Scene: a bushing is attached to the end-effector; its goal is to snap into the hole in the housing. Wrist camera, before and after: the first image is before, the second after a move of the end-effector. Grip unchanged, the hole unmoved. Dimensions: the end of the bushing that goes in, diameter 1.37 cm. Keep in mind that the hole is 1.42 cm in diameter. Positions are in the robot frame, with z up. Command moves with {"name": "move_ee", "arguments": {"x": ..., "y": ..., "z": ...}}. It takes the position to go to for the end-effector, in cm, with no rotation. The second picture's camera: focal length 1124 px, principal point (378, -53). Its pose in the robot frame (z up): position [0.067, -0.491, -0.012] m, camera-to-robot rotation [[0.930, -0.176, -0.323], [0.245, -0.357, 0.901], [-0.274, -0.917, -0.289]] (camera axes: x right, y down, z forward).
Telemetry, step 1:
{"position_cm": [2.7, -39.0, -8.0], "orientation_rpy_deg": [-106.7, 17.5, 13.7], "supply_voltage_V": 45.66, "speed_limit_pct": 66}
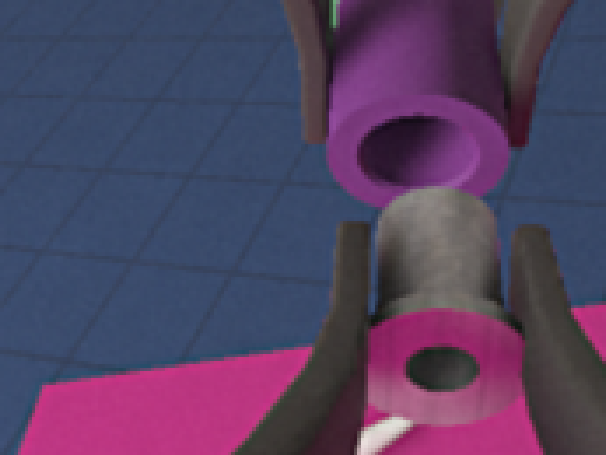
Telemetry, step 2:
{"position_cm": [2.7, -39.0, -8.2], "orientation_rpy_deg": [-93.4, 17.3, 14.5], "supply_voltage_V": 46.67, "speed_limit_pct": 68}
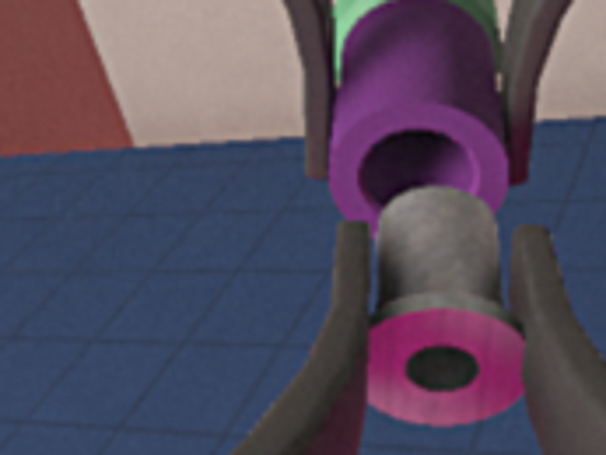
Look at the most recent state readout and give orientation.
[-93.4, 17.3, 14.5]
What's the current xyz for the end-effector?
[2.7, -39.0, -8.2]
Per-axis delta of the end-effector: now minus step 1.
[0.0, 0.0, -0.2]
